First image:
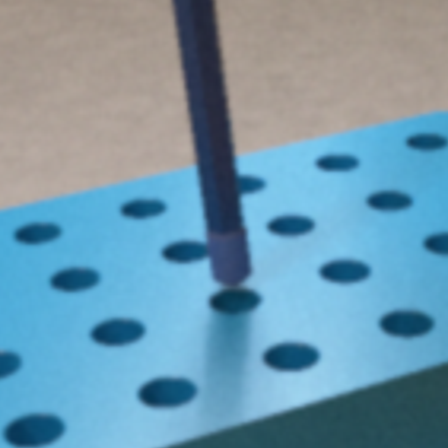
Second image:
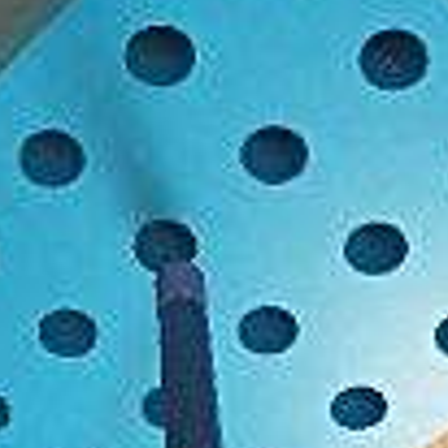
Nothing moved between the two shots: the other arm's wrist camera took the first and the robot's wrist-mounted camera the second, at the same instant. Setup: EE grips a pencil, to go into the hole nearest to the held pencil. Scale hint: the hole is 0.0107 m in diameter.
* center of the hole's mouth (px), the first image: [235, 300]
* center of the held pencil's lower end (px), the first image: [232, 278]
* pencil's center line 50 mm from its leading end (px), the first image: [199, 44]
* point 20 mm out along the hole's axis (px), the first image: [229, 210]
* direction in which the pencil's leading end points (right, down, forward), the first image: [0.10, 0.83, 0.55]
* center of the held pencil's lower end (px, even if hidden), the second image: [179, 279]
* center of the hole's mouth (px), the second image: [164, 247]
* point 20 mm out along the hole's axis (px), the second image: [161, 310]
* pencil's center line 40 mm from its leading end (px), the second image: [191, 413]
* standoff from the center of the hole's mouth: 1.9 mm
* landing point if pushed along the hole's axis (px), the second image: [180, 273]
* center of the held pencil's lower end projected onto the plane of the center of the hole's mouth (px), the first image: [233, 286]
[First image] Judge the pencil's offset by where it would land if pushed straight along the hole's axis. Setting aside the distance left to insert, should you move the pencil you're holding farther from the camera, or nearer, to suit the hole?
Nearer
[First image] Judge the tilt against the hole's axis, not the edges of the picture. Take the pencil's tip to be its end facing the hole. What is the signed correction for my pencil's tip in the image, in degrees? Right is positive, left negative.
-3.9°
